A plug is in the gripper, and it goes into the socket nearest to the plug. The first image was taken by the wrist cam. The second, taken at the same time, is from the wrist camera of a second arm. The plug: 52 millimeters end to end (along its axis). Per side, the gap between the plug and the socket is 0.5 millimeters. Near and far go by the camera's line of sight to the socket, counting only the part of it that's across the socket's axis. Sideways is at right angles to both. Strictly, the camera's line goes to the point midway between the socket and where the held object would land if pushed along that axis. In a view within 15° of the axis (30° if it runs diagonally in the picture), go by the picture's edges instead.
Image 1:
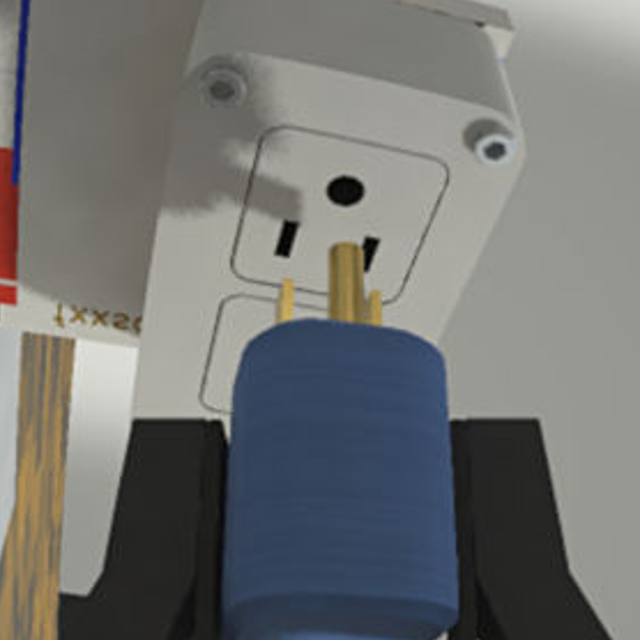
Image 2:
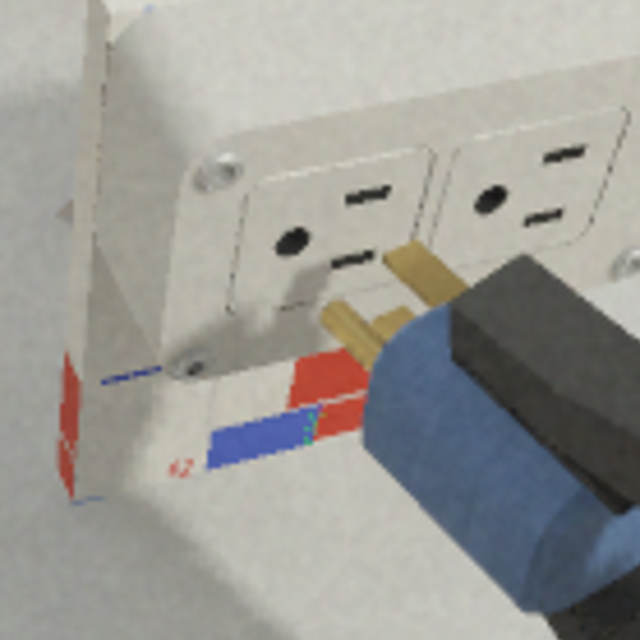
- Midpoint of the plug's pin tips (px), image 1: (335, 274)
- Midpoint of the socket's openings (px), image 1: (335, 221)
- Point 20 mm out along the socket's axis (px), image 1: (336, 312)
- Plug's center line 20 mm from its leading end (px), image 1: (335, 399)
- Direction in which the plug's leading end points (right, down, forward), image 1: [0.00, -0.91, 0.41]
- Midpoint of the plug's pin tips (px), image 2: (363, 295)
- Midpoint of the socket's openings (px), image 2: (329, 235)
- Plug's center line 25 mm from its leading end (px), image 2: (477, 405)
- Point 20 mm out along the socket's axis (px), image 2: (388, 330)
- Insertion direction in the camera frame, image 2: [-0.37, -0.73, 0.57]
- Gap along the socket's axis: 12.6 mm
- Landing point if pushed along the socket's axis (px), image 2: (326, 235)
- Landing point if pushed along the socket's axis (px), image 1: (335, 219)
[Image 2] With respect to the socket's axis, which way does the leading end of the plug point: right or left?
Left
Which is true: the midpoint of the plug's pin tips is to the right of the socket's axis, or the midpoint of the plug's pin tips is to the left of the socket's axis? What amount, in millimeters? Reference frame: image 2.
Left, 0.4 mm
